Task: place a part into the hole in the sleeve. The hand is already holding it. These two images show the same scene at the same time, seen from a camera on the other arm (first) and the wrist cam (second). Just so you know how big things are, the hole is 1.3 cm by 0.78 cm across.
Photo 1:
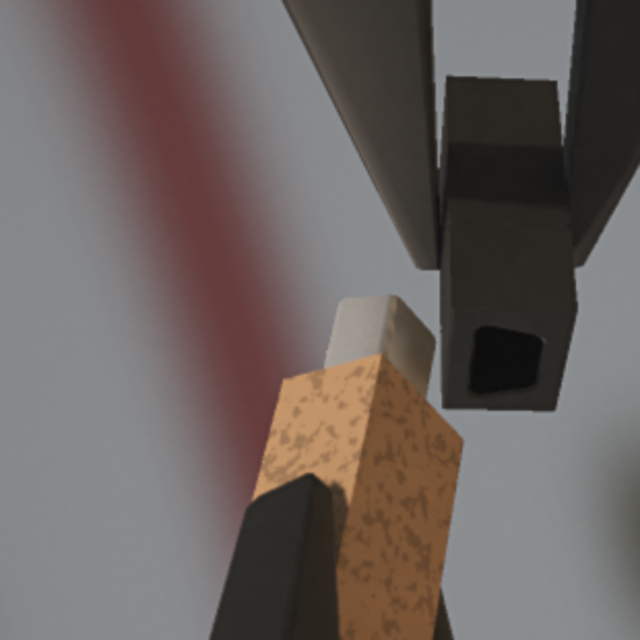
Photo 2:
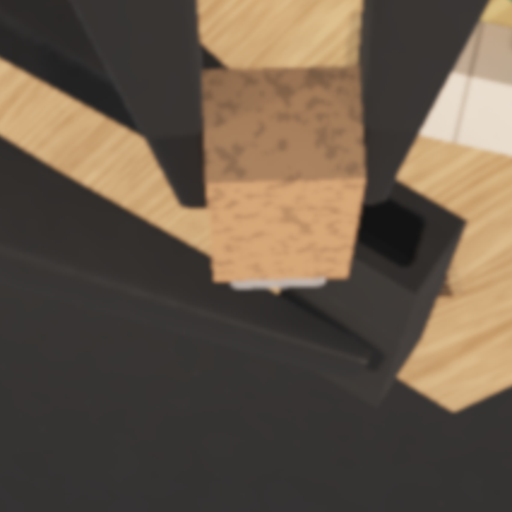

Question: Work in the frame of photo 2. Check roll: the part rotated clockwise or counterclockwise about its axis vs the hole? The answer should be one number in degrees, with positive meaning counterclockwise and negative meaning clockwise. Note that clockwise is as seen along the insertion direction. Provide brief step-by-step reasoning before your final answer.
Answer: Across its tip, its midline runs from (233, 264) to (321, 261)
Matched to the hole, that would run from (240, 240) to (314, 285)
So it's rolled about 35° counterclockwise
Answer: 35
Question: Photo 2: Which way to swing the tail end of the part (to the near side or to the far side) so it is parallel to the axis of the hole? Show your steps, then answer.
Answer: If it were straight, the part would be seen about 28° from end-on
It's seen about 19° from end-on
Its tail end leans 28 - 19 = 9° to the near side, so its tip points to the far side
Answer: Far side
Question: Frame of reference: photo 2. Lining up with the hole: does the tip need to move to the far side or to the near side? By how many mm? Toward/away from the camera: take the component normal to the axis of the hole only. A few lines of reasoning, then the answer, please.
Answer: Photo 2: tip at (277, 262), hole at (380, 221)
Photo 1: tip at (393, 324), hole at (506, 364)
Let g be the gap along the axis, d the offset away from photo 2's camera, and s the offset to the right in photo 2
s ≈ -11.8 mm
In photo 2 it looks -8.6 mm out along the axis: 0.5 g + 0.86 d + 0.05 s = -8.6
In photo 1 it looks -5.0 mm out along the axis: 0.79 g - 0.13 d + 0.6 s = -5.0
Solving: g = 1.0 mm, d = -9.9 mm
Answer: 9.9 mm to the far side
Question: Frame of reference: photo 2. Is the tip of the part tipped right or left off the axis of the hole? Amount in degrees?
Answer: 2 deg right
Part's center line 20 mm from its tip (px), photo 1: (361, 478)
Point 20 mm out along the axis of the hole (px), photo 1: (514, 512)
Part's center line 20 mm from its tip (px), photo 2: (279, 204)
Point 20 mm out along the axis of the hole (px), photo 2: (403, 138)
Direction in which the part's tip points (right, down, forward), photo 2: [-0.04, 0.20, 0.98]
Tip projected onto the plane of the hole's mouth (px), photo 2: (277, 266)
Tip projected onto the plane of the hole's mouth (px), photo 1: (393, 317)
